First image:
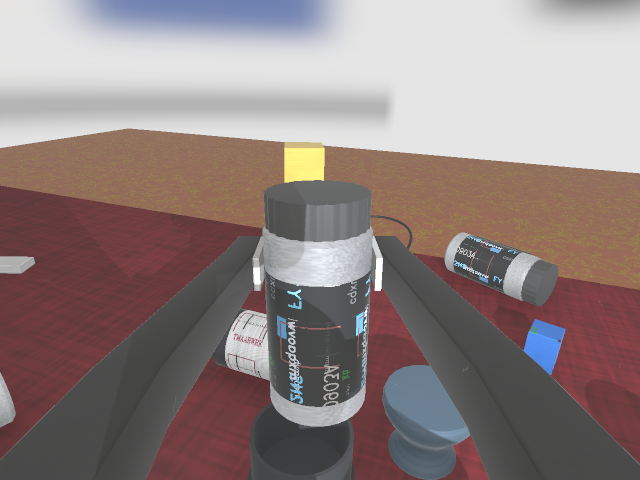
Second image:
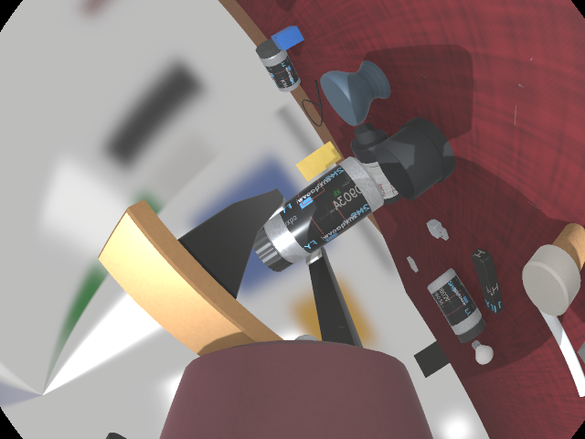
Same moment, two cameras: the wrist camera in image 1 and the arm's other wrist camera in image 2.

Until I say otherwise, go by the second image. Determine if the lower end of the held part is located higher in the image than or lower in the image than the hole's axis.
Higher

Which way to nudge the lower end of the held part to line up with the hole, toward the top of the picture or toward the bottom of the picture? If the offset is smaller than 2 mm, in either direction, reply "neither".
Down

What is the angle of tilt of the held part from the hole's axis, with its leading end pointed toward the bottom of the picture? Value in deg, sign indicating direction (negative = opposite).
0

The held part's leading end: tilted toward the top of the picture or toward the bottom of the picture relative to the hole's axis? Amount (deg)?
0 degrees

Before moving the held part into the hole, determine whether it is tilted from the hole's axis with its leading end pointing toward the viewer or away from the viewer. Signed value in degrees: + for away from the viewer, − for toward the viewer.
-3

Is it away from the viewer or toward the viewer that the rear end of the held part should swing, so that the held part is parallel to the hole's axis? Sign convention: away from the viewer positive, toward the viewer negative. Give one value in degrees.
-3

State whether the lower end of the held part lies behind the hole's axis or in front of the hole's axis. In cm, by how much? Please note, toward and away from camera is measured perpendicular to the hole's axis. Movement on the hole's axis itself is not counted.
0.08 cm behind

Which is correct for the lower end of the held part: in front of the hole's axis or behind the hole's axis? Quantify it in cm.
0.08 cm behind
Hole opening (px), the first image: (302, 431)
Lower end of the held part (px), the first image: (317, 394)
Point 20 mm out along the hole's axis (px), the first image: (302, 395)
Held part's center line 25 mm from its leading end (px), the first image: (317, 343)
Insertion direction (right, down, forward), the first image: [-0.02, 0.92, 0.38]
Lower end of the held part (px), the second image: (368, 179)
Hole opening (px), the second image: (394, 173)
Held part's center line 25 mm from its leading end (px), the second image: (338, 200)
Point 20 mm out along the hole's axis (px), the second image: (371, 189)
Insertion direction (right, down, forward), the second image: [0.81, -0.56, -0.16]
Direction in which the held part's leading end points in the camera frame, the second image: [0.80, -0.56, -0.20]
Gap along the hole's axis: 1.77 cm
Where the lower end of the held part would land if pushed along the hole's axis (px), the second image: (388, 165)
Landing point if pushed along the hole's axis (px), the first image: (316, 425)

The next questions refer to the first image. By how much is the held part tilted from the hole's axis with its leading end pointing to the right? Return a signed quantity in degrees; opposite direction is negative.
1

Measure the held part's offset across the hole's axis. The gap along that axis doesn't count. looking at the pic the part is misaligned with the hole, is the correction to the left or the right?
to the left

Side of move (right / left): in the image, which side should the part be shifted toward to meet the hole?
Left
